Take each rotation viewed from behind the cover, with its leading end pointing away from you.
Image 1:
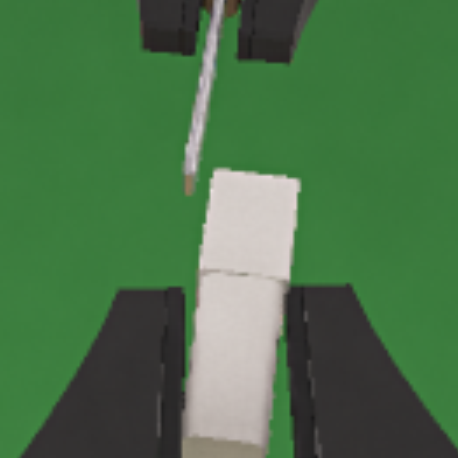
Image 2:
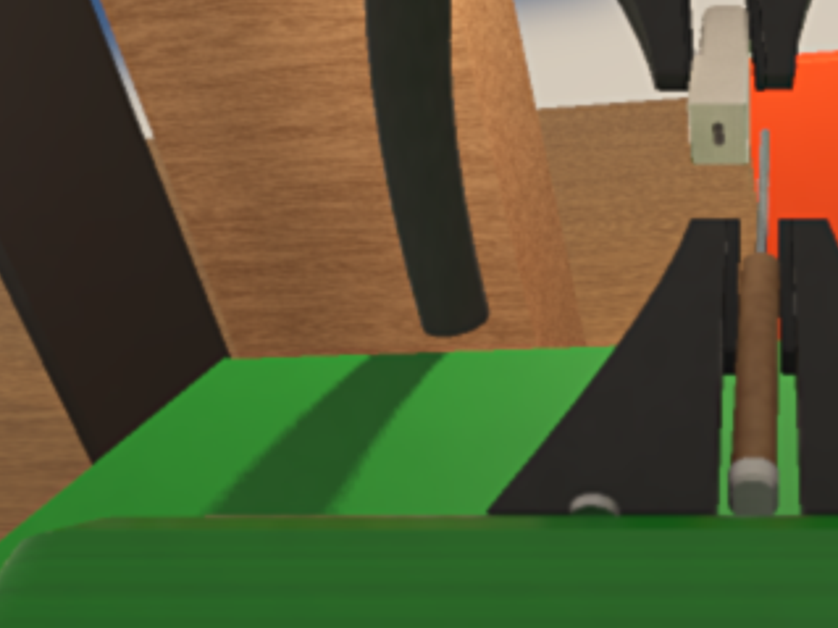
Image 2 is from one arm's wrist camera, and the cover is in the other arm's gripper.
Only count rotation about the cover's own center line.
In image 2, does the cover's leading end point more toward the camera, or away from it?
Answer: Toward

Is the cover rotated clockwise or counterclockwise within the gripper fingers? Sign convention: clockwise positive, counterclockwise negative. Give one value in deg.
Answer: +5

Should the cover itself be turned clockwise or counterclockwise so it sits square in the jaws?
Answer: Counterclockwise
